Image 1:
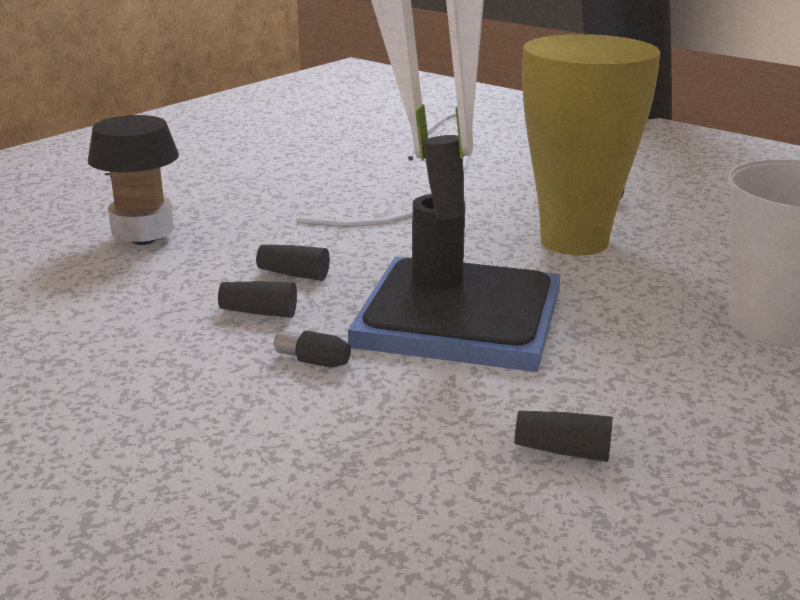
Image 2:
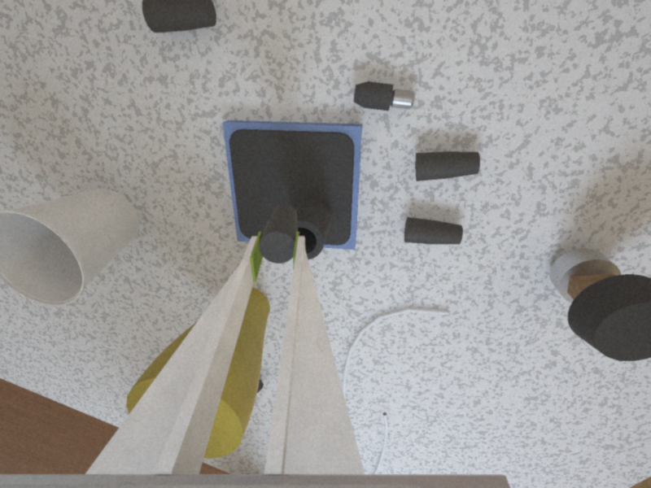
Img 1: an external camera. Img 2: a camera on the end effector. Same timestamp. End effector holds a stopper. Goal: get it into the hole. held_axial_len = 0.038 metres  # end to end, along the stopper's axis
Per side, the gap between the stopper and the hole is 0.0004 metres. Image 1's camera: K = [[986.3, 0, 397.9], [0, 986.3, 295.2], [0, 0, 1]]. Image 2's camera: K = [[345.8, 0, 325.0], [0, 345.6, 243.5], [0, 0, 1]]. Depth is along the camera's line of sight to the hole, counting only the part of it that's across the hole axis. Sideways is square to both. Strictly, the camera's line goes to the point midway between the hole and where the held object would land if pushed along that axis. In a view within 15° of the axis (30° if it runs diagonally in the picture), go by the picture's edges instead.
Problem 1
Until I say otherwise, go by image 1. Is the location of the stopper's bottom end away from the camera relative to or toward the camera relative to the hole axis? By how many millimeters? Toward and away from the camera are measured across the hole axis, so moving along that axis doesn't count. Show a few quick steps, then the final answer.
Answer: Image 1: tip at [450, 214], hole at [438, 203]
Image 2: tip at [285, 214], hole at [302, 240]
Let g be the gap along the axis, d the offset away from image 1's camera, and s the offset to the right in image 1
s ≈ 5.9 mm
In image 1 it looks -5.8 mm out along the axis: 0.93 g + 0.36 d = -5.8
In image 2 it looks -15.6 mm across the axis (right is positive): 0.56 d - 0.83 s = -15.6
Solving: g = 1.2 mm, d = -19.1 mm
Answer: Toward, 19.1 mm

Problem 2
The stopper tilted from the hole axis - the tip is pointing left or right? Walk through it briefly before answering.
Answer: Tip at [450, 214]
30 mm back along its center line: [443, 156]
If it were straight, that would be at [451, 157]
The difference has a component of 7.8 px left
At about 2.05 px/mm, that's 7.8 / 2.05 = 3.8 mm
Its tail end leans asin(3.8 / 30) = 7° that way, so its tip points right
Answer: Right

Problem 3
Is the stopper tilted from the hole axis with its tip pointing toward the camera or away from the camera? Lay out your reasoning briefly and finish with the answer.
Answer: Tip at [450, 214]
30 mm back along its center line: [443, 156]
If it were straight, that would be at [451, 157]
The difference has a component of 1.6 px away from the camera
At about 0.66 px/mm, that's 1.6 / 0.66 = 2.4 mm
Its tail end leans asin(2.4 / 30) = 5° that way, so its tip points toward the camera
Answer: Toward
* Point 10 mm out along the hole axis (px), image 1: [439, 184]
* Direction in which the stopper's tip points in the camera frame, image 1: [0.12, 0.92, 0.36]
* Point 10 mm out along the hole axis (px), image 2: [298, 248]
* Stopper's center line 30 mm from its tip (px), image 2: [279, 239]
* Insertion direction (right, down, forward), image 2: [0.14, -0.46, 0.88]
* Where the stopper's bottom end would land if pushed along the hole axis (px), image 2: [285, 214]
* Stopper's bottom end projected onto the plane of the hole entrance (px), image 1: [450, 217]

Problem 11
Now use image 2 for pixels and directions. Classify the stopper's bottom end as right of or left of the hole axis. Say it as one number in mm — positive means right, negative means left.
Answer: -16.5
